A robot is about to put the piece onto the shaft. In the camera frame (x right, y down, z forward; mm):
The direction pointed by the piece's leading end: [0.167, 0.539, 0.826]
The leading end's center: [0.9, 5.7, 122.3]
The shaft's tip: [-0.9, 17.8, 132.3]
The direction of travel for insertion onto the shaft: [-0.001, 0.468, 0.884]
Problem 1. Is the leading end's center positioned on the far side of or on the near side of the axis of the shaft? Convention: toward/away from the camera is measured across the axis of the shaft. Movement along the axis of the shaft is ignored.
far side

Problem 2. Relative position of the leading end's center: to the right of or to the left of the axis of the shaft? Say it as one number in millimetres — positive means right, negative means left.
1.8

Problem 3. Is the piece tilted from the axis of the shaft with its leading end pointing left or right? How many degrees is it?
right, 10 deg

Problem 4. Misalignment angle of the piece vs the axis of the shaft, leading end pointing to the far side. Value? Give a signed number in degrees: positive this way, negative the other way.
-5
